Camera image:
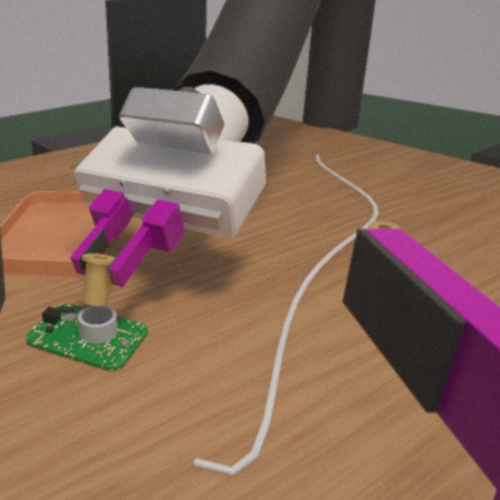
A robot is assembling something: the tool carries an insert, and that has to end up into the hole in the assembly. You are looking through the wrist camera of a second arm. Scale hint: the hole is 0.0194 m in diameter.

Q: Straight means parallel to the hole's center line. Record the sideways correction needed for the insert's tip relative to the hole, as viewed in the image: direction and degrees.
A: Right, 11°
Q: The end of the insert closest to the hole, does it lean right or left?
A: It leans left.
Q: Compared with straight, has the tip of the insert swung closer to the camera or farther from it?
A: closer
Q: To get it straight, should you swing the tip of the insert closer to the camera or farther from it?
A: farther
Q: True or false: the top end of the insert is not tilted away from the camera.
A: False
